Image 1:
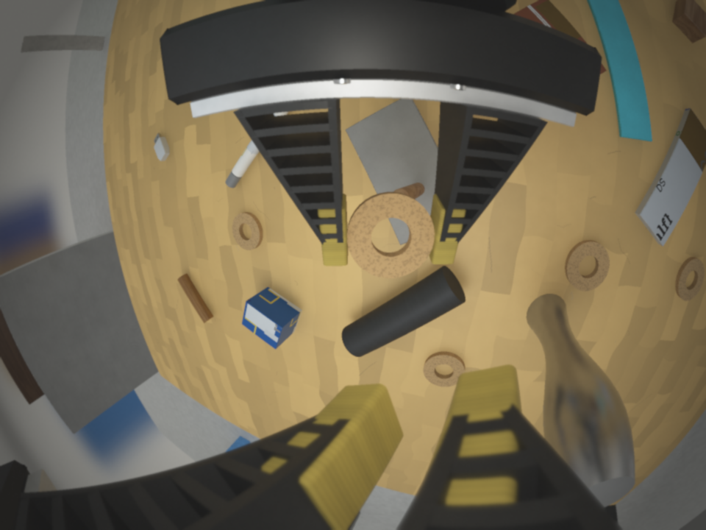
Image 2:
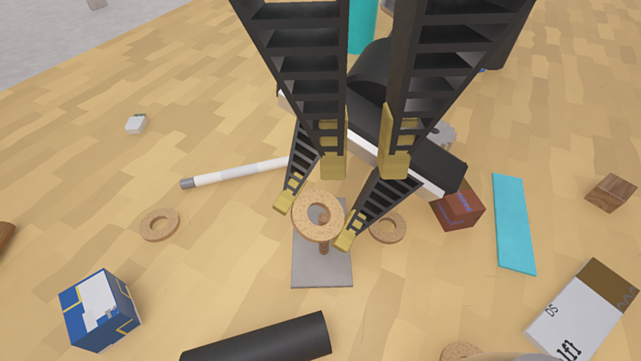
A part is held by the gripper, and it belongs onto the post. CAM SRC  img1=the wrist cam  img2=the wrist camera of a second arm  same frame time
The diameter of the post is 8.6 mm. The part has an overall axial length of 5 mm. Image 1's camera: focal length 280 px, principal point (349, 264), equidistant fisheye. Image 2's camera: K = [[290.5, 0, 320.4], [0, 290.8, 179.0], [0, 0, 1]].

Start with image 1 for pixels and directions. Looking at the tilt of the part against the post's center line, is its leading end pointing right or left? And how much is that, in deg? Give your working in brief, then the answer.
Leading end at (389, 234)
10 mm back along its center line: (393, 241)
If it were straight, that would be at (383, 240)
The difference has a component of 9.7 px right
At about 2.57 px/mm, that's 9.7 / 2.57 = 3.8 mm
Its back end leans asin(3.8 / 10) = 22° that way, so its leading end points left
Final answer: 22° left

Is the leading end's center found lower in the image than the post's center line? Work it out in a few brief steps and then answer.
Leading end at (389, 234), post at (399, 198)
Gap along the axis ≈ 16.6 mm
Pushed straight on, it lands at (399, 225)
Its miss has a component of 27.4 px down in the image
Scale that way ≈ 2.14 px/mm
Offset = 27.4 / 2.14 = 12.8 mm
Final answer: yes

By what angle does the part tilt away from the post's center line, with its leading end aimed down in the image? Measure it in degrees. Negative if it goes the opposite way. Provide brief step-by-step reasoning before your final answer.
Leading end at (389, 234)
10 mm back along its center line: (393, 241)
If it were straight, that would be at (383, 240)
The difference has a component of 0.6 px down in the image
At about 2.56 px/mm, that's 0.6 / 2.56 = 0.2 mm
Its back end leans asin(0.2 / 10) = 1° that way, so its leading end points up in the image
Final answer: -1

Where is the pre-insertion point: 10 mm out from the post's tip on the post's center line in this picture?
(393, 201)

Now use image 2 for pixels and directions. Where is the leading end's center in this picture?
(316, 216)

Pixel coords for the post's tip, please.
(324, 215)

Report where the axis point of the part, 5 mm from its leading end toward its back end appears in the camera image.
(318, 213)

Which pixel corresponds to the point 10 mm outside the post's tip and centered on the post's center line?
(324, 207)

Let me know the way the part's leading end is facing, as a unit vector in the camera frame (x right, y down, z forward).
[-0.32, 0.46, 0.83]

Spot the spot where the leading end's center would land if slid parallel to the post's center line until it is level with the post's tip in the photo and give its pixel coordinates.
(316, 229)

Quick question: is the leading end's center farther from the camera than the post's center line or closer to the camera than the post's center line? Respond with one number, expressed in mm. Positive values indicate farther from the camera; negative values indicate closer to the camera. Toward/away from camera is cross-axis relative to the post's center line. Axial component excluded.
-11.7

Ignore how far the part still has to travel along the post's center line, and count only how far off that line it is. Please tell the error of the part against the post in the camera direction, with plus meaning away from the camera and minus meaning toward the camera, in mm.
-11.7 mm

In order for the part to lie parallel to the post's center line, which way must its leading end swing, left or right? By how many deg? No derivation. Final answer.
19° right

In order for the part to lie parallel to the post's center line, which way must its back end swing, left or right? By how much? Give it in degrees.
19° left
